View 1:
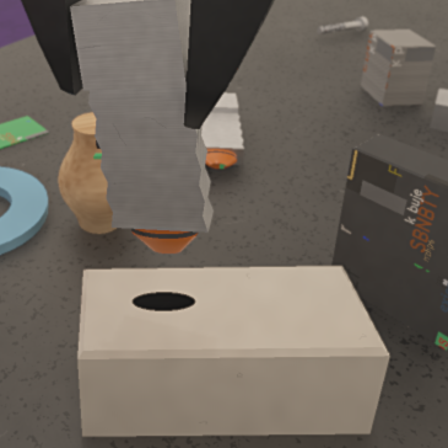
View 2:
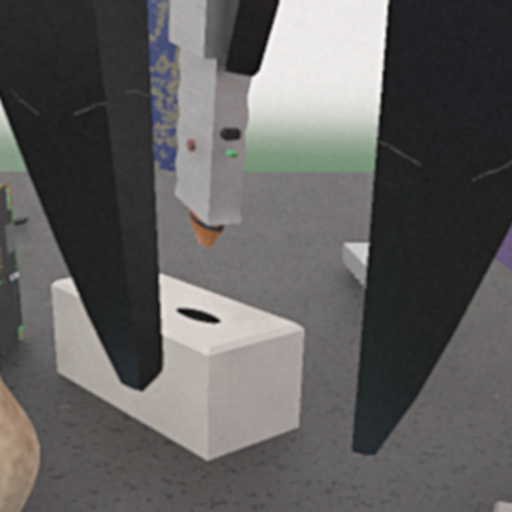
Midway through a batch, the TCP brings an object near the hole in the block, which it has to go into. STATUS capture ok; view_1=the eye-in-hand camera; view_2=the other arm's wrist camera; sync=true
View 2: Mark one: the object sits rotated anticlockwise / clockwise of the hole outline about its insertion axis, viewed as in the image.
clockwise
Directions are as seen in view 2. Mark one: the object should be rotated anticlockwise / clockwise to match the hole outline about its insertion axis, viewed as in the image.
anticlockwise
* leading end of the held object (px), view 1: (166, 249)
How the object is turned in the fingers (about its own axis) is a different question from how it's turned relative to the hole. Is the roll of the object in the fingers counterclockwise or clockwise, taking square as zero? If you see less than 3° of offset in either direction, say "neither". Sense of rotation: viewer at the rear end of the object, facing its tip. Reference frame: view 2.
counterclockwise
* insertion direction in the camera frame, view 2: [-0.01, 0.91, 0.42]
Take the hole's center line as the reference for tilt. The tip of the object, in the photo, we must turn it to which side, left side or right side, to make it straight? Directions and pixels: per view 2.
right
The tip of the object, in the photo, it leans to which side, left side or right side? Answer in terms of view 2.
left
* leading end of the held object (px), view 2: (205, 242)
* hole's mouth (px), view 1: (163, 301)
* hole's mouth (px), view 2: (198, 315)
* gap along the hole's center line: 20 mm
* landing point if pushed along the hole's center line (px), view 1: (165, 307)
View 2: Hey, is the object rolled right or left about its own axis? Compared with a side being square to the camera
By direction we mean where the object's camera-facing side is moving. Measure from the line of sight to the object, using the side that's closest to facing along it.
right
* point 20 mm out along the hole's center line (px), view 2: (198, 244)
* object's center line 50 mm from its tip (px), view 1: (141, 71)
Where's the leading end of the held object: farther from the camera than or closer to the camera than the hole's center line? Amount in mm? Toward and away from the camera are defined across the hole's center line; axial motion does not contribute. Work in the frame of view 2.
farther, 2 mm
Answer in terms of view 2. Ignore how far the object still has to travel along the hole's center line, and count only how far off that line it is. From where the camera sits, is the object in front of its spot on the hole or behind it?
behind
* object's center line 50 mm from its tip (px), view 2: (215, 43)
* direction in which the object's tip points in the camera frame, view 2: [-0.06, 0.84, 0.53]
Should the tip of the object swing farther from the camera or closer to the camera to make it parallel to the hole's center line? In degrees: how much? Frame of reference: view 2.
closer, 7.8°
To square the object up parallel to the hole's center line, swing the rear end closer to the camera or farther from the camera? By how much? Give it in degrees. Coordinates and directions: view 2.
farther, 7.8°
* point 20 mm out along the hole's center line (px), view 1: (165, 244)
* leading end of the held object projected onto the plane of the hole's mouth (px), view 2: (204, 313)
